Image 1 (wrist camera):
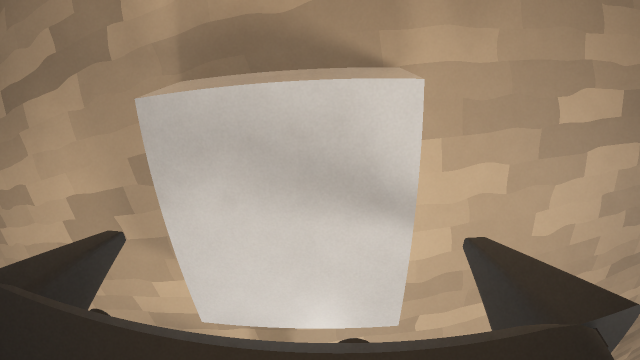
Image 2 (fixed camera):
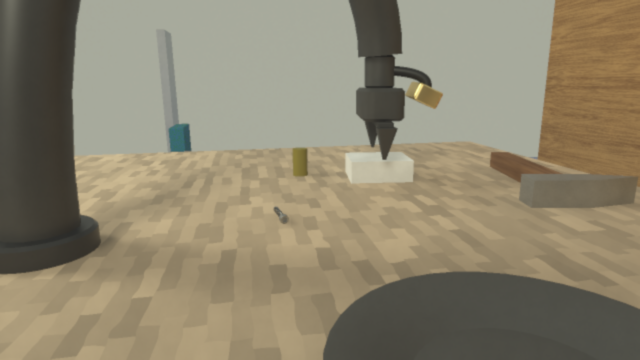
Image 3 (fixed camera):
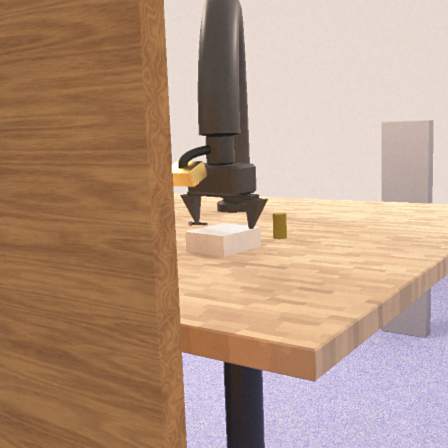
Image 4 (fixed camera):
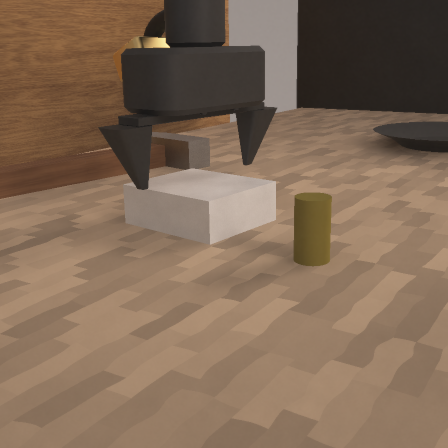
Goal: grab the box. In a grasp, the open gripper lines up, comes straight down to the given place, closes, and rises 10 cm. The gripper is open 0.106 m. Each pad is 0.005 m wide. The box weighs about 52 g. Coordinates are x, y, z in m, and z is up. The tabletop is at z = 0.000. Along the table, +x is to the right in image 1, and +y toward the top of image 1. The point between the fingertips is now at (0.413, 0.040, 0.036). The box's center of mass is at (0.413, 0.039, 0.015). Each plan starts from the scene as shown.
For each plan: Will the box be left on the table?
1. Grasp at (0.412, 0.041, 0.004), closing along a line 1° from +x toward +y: No
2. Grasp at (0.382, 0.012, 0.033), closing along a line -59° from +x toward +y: Yes
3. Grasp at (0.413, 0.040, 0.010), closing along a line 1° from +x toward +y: No
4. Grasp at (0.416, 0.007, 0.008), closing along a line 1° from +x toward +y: No
